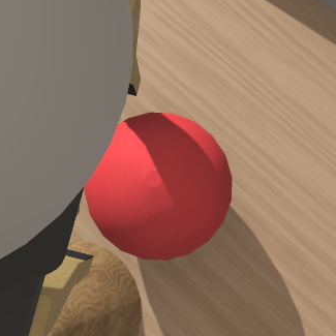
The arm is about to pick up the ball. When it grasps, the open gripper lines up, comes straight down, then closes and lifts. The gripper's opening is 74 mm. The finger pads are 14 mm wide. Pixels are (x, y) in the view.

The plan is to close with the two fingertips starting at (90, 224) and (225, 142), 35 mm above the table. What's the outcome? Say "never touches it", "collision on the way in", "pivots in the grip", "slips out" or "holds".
holds
